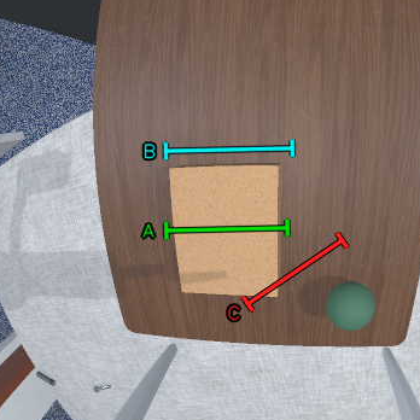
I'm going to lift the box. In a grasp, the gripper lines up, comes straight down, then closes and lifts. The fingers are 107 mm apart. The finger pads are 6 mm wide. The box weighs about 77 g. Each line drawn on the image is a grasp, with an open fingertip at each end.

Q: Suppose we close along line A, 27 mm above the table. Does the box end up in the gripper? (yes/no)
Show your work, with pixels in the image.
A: Open fingertips: (166, 230) and (287, 227)
Way in: clear.
The fingers overlap it by 4 mm from their tips.
Width at the pads: 89 mm
Once gripped, the pads press on it head-on.
Weight: about 77 g
Center of mass: (228, 229), 4 mm horizontally from the middle of where it's gripped
The pads can hold that.
Answer: yes
